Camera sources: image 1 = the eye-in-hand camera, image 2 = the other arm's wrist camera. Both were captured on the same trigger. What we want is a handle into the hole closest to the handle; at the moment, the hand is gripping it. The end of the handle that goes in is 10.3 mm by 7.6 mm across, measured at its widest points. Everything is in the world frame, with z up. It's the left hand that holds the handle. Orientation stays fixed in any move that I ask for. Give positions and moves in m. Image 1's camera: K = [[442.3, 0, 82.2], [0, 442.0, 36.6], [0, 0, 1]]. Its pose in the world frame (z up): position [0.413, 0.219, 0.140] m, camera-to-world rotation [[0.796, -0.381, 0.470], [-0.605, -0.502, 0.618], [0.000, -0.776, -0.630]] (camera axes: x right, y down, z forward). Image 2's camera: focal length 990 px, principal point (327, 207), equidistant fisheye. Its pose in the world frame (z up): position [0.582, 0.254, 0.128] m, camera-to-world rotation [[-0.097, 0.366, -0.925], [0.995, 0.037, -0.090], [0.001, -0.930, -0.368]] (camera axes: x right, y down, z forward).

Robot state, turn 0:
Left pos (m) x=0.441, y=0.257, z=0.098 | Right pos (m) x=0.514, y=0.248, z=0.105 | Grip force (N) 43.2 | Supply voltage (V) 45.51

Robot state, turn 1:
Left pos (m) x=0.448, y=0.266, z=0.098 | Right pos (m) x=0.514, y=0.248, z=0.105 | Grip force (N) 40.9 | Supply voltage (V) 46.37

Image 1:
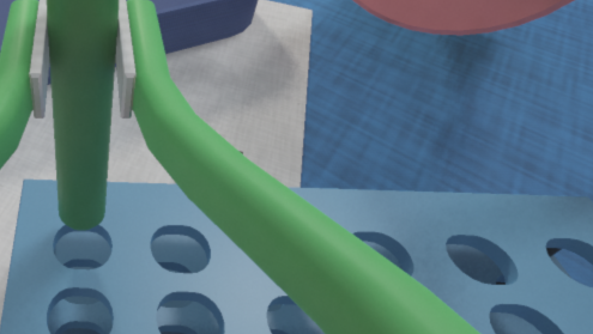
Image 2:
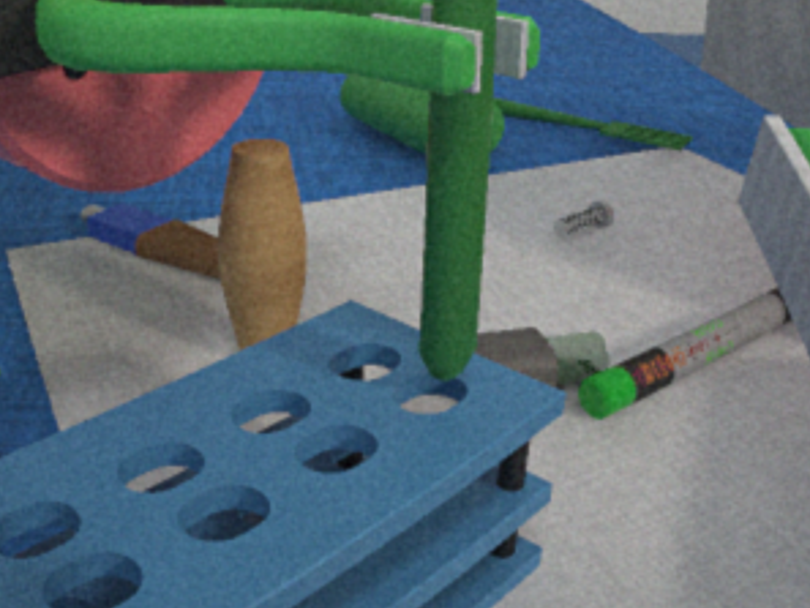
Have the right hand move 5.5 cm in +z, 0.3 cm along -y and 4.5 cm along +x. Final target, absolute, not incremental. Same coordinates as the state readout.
x=0.559, y=0.245, z=0.160
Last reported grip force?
40.9 N
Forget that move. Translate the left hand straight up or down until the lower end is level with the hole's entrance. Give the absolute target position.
x=0.448, y=0.266, z=0.093
